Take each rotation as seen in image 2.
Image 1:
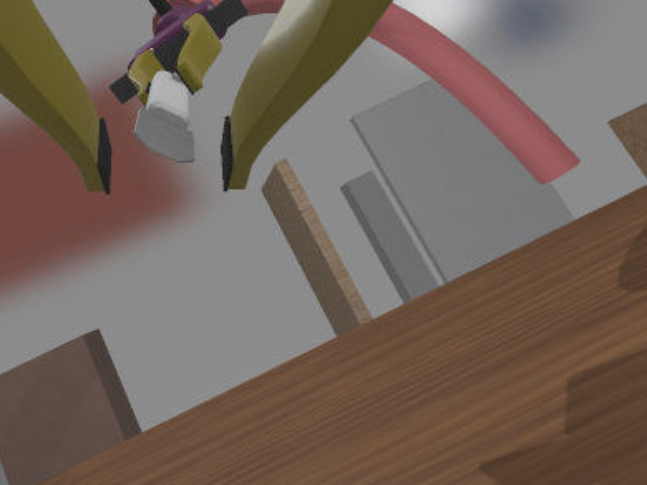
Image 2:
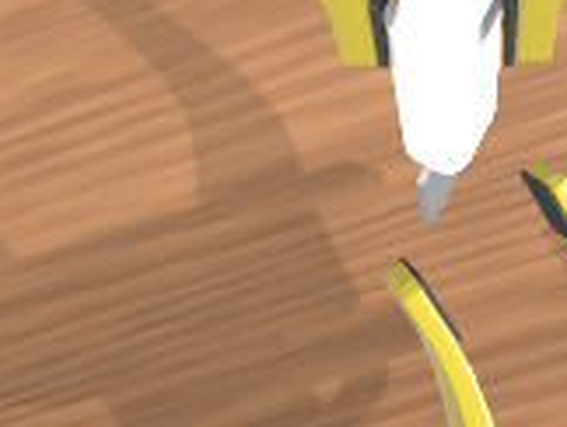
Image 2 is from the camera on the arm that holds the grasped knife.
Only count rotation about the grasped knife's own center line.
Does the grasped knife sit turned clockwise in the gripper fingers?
yes
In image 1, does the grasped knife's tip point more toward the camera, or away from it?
toward
